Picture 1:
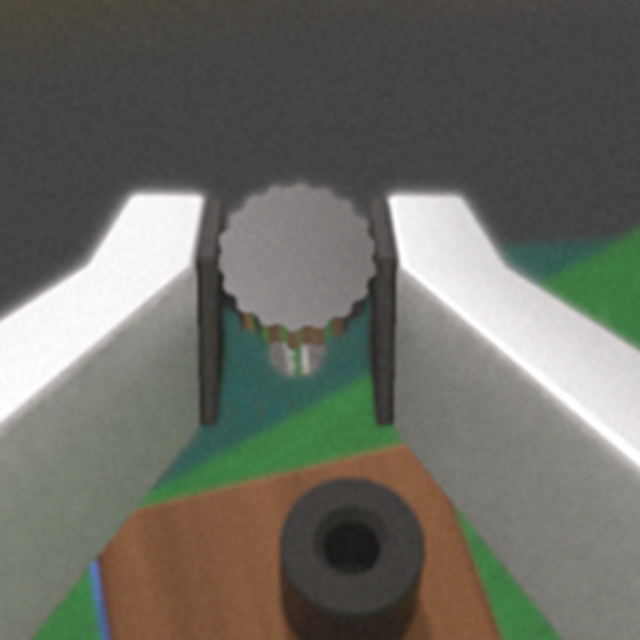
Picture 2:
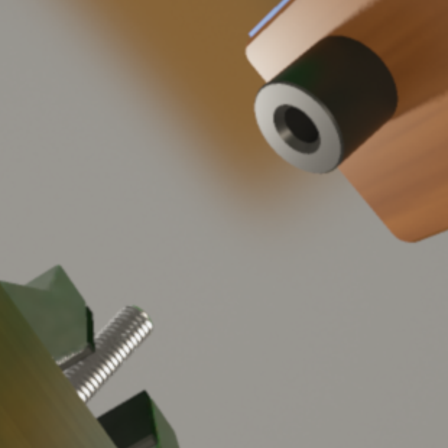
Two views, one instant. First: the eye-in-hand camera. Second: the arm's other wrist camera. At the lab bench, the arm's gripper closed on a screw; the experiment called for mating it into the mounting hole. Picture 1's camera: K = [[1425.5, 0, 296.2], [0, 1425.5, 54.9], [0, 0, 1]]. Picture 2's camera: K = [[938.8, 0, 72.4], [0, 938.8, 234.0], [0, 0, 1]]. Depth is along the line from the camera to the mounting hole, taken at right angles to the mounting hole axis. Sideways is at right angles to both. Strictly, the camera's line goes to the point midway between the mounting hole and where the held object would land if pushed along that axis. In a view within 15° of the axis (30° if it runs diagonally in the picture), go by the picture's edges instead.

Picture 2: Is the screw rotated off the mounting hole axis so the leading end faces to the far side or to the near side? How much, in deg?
11° to the far side
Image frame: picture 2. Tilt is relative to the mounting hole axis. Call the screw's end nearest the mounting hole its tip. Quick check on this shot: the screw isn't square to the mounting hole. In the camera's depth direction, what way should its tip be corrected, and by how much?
Toward the camera, 11°
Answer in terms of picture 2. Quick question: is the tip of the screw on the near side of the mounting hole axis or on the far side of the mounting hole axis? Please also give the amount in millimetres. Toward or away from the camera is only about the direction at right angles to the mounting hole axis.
4 mm to the far side
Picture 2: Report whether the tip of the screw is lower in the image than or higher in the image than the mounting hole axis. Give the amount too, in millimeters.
6 mm lower
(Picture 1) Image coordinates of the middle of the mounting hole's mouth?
(352,543)
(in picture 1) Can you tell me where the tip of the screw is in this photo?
(296,350)
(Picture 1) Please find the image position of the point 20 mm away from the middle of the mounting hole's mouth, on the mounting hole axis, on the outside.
(357,465)
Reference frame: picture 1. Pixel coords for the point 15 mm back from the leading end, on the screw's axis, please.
(296,294)
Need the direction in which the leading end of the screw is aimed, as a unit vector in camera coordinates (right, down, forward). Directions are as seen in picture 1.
[0.00, 0.53, 0.85]
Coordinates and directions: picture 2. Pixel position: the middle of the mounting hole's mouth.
(296,129)
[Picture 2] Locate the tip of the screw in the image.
(138,319)
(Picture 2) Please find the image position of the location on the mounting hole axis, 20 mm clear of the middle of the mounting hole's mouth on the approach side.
(215,198)
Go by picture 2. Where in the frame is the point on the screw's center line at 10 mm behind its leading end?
(98,361)
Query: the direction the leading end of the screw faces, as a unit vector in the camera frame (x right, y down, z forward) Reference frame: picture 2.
[0.62, -0.57, 0.54]
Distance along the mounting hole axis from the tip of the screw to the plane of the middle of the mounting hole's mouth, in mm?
42 mm
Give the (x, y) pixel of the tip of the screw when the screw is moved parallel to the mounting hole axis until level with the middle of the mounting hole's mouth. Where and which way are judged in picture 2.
(311,165)
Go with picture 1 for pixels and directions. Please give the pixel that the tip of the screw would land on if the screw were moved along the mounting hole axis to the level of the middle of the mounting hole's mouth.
(295,532)
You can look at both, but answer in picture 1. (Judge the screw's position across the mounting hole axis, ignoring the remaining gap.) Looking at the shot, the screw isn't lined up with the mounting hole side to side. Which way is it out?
Left
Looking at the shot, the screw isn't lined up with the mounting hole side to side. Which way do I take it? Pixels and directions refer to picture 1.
Right
